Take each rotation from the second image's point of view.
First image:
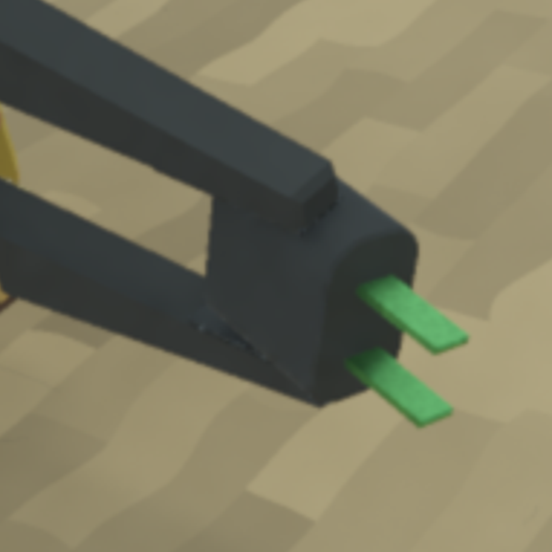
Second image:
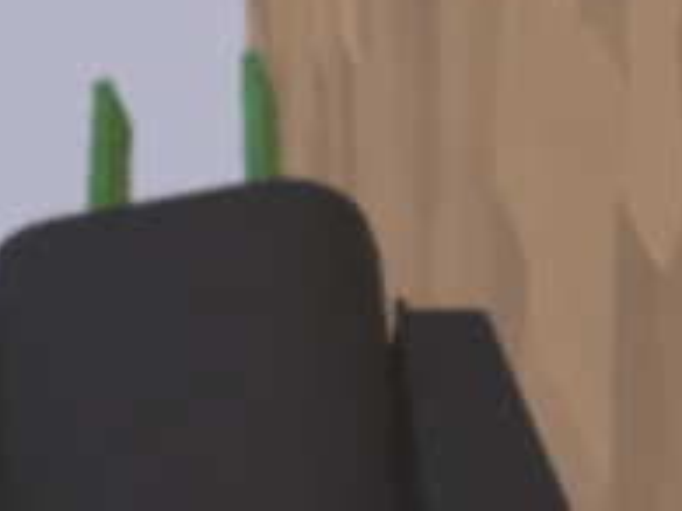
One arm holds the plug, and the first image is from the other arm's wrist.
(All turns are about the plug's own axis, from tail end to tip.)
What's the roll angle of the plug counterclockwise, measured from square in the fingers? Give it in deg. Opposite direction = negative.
16.1

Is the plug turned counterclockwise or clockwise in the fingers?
counterclockwise
